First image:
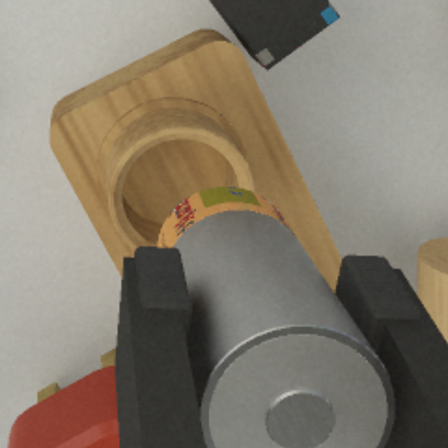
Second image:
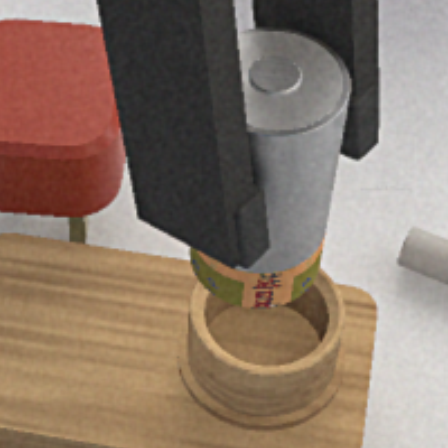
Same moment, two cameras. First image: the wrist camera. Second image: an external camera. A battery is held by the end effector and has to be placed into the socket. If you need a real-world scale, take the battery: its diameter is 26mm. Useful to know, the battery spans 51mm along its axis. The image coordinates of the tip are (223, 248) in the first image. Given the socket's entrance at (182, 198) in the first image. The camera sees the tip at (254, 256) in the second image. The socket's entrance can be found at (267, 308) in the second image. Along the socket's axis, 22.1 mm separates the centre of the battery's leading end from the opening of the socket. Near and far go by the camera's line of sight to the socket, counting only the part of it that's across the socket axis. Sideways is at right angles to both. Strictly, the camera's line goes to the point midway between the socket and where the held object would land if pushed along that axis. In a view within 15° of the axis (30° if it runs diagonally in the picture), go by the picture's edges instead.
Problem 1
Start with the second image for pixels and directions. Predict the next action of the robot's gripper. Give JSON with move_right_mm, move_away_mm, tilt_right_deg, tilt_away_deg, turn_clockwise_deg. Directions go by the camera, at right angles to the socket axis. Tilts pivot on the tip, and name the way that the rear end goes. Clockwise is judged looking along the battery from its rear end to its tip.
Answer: {"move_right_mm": 3.8, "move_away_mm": 3.5, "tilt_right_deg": 0, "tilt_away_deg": 0, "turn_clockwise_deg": 0}
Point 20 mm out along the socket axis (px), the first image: (196, 236)
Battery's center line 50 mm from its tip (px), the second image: (274, 78)
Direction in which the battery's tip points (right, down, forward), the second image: [0.00, 0.60, 0.80]
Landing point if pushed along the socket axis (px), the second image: (247, 319)
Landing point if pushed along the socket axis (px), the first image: (203, 204)

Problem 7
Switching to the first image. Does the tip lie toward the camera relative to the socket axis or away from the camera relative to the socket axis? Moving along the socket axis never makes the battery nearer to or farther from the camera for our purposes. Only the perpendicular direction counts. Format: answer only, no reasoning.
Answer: Away
